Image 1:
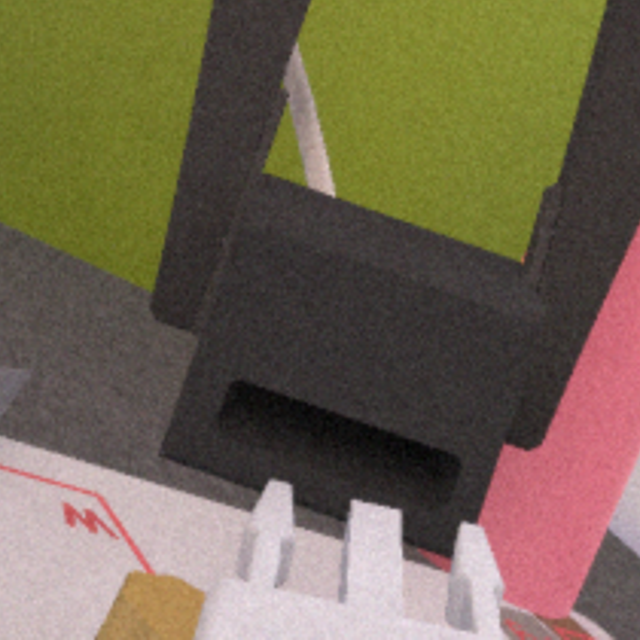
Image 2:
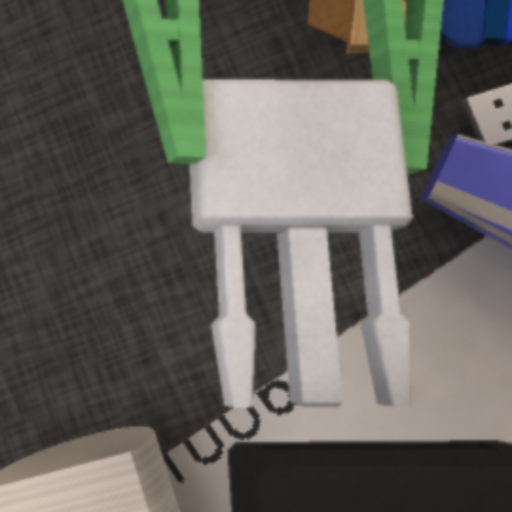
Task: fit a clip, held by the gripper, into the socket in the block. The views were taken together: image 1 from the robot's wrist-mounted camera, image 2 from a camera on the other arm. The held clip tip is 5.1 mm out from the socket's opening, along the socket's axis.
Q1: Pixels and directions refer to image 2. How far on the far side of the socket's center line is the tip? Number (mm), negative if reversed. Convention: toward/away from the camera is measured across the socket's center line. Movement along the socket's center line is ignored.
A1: 4

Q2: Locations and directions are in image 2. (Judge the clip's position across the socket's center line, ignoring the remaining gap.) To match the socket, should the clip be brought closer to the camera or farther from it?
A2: Closer

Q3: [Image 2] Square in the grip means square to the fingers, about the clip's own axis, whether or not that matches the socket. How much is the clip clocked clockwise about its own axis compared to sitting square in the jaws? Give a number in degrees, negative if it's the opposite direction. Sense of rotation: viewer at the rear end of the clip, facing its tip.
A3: 10.8

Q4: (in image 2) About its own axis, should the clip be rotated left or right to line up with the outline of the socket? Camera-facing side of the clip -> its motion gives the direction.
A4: Left

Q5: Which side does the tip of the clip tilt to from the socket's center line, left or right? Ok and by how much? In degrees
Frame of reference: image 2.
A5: Left, 0.7°
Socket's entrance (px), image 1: (338, 445)
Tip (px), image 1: (370, 528)
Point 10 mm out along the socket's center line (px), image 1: (336, 480)
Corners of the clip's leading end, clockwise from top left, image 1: (268, 479), (484, 527), (473, 578), (257, 530)
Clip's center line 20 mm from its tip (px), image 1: (368, 617)
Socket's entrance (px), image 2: (375, 446)
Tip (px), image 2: (316, 405)
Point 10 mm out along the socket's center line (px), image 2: (366, 371)
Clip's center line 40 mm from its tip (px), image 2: (293, 144)
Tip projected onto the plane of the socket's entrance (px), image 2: (319, 442)
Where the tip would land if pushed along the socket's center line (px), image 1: (370, 509)

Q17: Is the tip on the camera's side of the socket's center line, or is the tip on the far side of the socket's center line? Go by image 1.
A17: Far side
